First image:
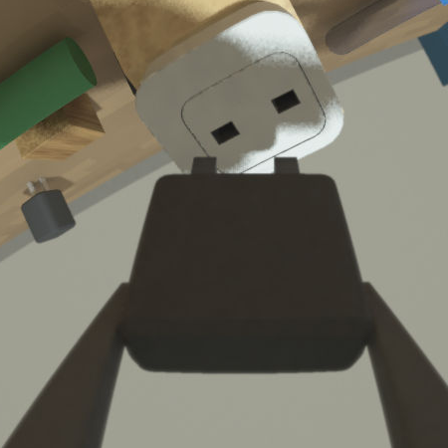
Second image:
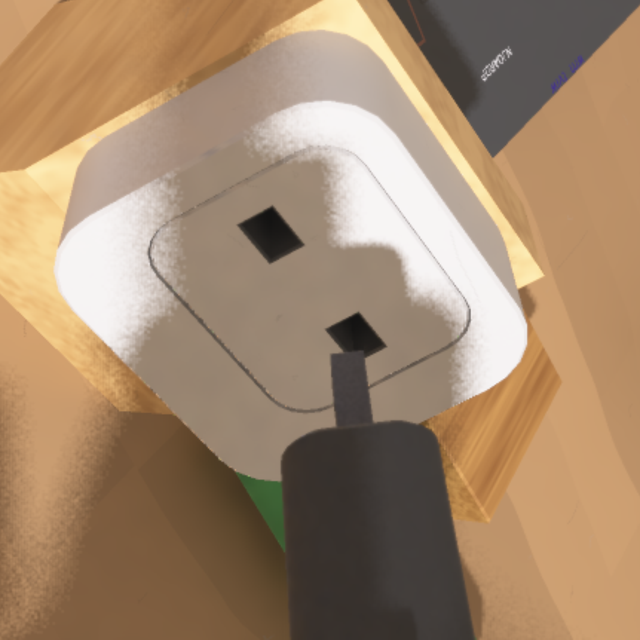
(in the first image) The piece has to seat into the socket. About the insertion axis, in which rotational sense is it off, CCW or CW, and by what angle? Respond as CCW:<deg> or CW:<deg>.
CW:29
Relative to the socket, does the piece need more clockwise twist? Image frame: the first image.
No.
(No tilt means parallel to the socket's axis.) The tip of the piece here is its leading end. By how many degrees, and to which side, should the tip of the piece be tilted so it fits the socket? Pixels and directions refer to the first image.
5° to the left
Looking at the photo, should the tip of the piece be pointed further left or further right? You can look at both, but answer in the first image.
It should be pointed further left.
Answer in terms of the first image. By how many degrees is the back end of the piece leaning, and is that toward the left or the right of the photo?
5°, toward the left.
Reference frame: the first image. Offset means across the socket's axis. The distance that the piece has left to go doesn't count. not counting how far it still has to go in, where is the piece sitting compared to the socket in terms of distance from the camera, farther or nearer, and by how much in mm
farther, 2.7 mm
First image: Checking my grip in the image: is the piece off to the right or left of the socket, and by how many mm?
Left, 5.3 mm
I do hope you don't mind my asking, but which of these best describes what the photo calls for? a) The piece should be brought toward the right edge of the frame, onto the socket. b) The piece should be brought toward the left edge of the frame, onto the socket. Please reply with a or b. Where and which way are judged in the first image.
a
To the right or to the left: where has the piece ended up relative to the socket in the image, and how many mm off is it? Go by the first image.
To the left, 5.3 mm
